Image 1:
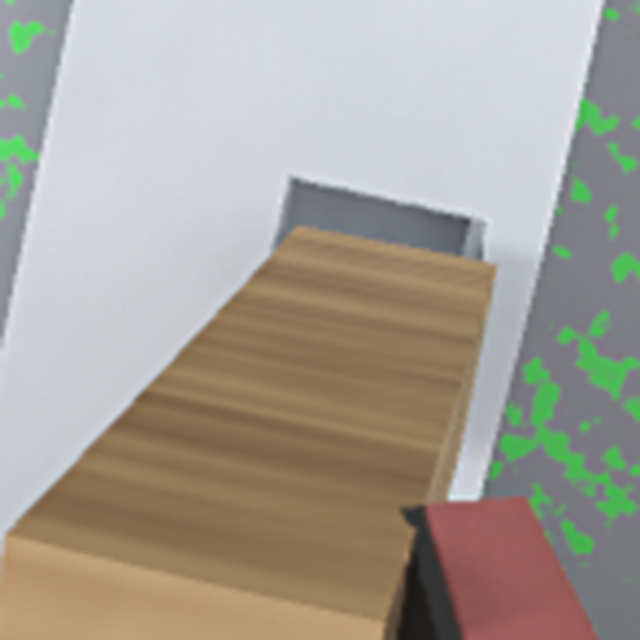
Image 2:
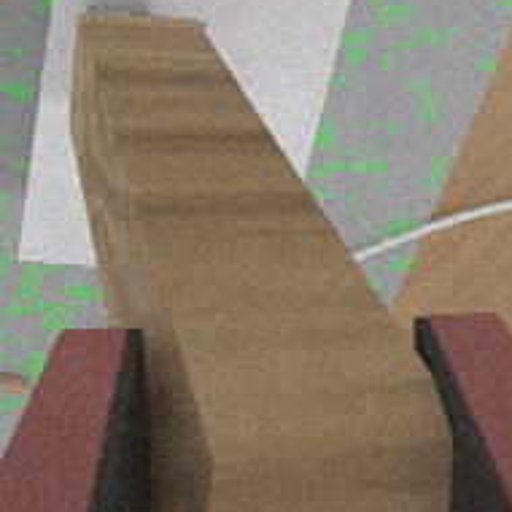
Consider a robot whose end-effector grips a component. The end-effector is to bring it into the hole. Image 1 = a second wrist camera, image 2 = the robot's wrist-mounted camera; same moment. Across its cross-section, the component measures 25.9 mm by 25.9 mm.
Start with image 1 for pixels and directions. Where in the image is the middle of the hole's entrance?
(366, 296)

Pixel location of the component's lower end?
(379, 342)

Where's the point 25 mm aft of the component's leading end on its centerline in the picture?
(353, 393)

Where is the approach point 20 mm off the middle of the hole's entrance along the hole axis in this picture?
(363, 330)

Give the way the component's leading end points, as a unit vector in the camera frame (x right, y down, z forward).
[0.26, -0.07, 0.96]

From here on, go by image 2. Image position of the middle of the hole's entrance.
(138, 67)

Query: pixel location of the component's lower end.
(131, 70)

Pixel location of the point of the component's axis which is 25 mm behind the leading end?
(151, 121)

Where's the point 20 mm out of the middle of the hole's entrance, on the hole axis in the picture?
(143, 105)

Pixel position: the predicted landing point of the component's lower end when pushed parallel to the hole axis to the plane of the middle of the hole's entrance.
(129, 52)

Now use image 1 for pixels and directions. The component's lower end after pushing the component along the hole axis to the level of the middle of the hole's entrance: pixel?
(380, 325)

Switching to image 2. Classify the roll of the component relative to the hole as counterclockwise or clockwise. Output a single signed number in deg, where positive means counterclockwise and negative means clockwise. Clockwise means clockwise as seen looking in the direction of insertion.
+3

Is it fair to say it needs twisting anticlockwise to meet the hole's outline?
No

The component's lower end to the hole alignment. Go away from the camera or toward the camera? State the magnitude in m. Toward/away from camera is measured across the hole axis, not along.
Away, 0.0039 m

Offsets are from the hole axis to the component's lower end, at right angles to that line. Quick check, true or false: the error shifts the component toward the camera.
True

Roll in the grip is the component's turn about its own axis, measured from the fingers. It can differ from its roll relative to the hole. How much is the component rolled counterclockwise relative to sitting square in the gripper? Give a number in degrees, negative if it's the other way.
-11

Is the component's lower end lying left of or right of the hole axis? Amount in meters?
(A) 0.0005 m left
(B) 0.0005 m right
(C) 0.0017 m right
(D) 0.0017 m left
D

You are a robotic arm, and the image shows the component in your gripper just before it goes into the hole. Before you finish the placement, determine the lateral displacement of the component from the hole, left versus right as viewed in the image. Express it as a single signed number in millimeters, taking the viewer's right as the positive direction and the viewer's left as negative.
-1.7 mm

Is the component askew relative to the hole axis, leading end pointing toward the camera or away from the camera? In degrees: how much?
0 degrees

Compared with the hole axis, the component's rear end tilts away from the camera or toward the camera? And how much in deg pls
0 degrees

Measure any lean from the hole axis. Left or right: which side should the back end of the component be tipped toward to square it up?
Left

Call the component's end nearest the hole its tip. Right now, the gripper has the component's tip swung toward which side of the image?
Left

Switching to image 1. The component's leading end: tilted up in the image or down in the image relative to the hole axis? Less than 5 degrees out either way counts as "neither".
neither

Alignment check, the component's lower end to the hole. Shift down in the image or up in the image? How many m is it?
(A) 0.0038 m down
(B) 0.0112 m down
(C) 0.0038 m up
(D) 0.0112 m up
C
